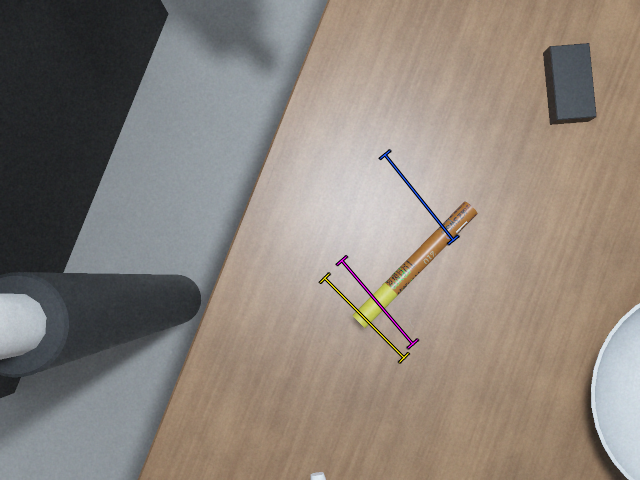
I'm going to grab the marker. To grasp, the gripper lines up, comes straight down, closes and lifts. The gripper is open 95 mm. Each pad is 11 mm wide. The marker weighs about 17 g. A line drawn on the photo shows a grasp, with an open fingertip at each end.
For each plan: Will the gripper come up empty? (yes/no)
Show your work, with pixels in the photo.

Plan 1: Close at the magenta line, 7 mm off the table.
Open fingertips: (341, 260) and (412, 343)
Way in: clear.
The fingers overlap it by 9 mm from their tips.
Width at the pads: 16 mm
Once gripped, the pads press on it head-on.
Weight: about 17 g
Center of mass: (414, 264), 46 mm horizontally from the middle of where it's gripped
The pads can hold that.
Answer: no
